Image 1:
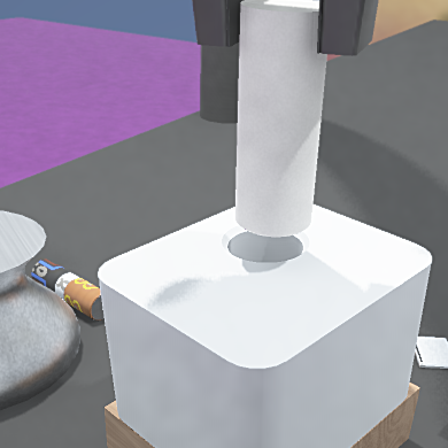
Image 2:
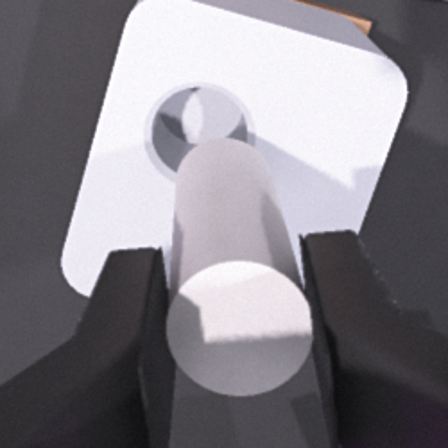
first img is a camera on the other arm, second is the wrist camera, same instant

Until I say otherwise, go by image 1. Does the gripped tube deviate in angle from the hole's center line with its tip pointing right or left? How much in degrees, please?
left, 2°
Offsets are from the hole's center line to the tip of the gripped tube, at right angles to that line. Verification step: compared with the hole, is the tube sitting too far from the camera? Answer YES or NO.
NO
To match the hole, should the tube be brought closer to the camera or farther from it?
Farther
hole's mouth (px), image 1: (265, 240)
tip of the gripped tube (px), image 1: (272, 221)
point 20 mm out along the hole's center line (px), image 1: (266, 185)
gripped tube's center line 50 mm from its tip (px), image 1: (283, 54)
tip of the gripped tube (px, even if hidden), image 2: (223, 182)
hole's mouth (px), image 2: (199, 136)
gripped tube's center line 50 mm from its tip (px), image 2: (235, 289)
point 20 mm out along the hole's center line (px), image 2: (198, 165)
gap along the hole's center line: 12.0 mm
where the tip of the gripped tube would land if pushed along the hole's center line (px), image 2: (222, 164)
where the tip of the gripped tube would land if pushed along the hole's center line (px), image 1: (272, 255)
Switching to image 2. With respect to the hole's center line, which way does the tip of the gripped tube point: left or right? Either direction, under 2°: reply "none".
none
